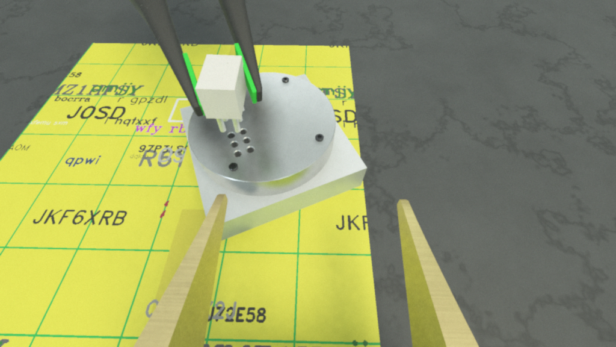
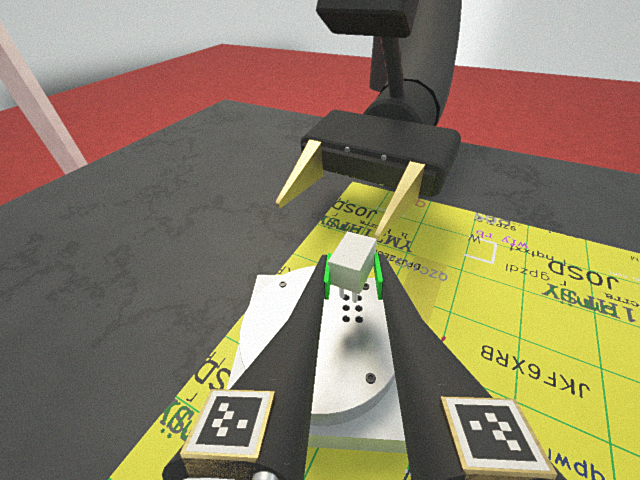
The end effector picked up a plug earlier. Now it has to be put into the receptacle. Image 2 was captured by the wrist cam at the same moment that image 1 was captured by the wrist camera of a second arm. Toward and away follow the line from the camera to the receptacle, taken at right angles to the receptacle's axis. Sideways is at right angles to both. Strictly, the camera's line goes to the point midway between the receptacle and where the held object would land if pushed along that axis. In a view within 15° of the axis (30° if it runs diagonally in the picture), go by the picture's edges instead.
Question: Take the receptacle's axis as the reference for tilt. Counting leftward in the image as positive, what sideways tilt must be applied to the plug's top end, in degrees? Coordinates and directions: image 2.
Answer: -3°

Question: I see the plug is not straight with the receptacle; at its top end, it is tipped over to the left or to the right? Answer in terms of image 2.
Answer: It is tipped to the left.

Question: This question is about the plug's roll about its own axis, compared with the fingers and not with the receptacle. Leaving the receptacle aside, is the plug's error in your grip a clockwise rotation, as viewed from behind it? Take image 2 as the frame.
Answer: Yes

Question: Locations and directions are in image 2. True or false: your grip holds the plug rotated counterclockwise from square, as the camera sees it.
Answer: False

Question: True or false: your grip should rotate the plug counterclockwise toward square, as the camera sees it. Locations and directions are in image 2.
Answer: True

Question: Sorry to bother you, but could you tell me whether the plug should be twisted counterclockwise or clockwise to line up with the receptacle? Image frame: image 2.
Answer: Counterclockwise

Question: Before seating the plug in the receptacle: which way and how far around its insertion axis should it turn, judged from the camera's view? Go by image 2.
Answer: counterclockwise 23°
